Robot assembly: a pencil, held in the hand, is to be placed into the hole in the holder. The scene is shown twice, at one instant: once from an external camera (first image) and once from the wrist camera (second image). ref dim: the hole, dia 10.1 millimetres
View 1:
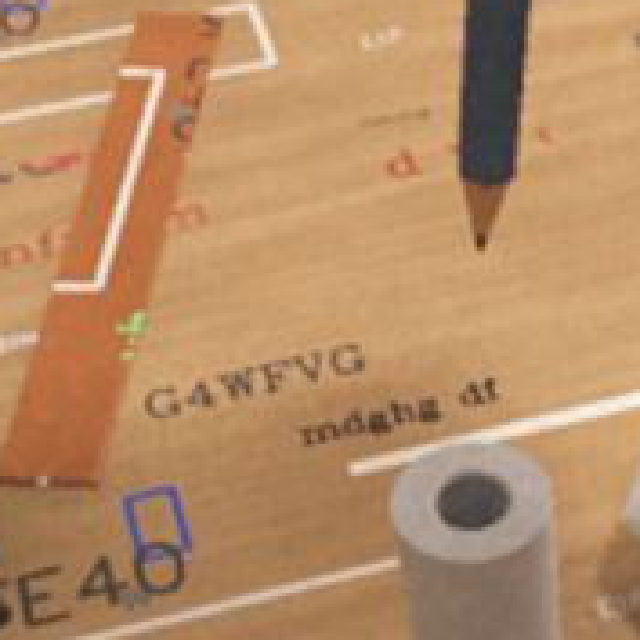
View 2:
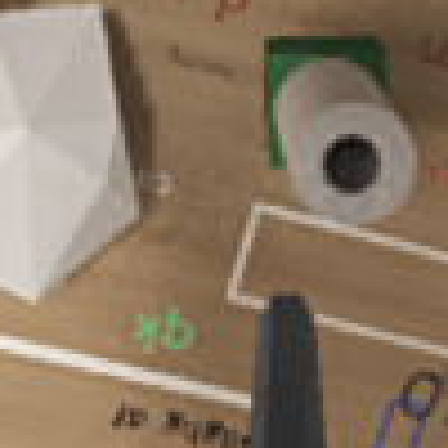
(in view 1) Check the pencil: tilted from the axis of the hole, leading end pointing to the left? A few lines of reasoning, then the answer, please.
Leading end at (480, 249)
30 mm back along its center line: (494, 53)
If it were straight, that would be at (460, 38)
The difference has a component of 31.6 px to the right
At about 8.78 px/mm, that's 31.6 / 8.78 = 3.6 mm
Its rear end leans asin(3.6 / 30) = 7° that way, so its leading end points to the left
So: yes
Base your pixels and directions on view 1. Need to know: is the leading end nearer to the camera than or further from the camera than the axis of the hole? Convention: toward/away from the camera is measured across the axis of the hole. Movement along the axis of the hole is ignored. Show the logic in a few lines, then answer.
View 1: leading end at (480, 249), hole at (471, 499)
View 2: leading end at (286, 297), hole at (353, 165)
Let g be the gap along the axis, d the offset away from view 1's camera, and s the offset to the right in view 1
s ≈ 4.5 mm
In view 1 it looks 30.9 mm out along the axis: 0.69 g + 0.73 d - 0.01 s = 30.9
In view 2 it looks -17.4 mm across the axis (right is positive): -0.78 d - 0.62 s = -17.4
Solving: g = 25.0 mm, d = 18.7 mm
So: further
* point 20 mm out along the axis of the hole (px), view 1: (458, 387)
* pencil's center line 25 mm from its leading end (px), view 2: (286, 336)
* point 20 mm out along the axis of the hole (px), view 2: (367, 197)
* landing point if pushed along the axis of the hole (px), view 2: (277, 246)
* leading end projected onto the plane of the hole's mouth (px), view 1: (494, 397)
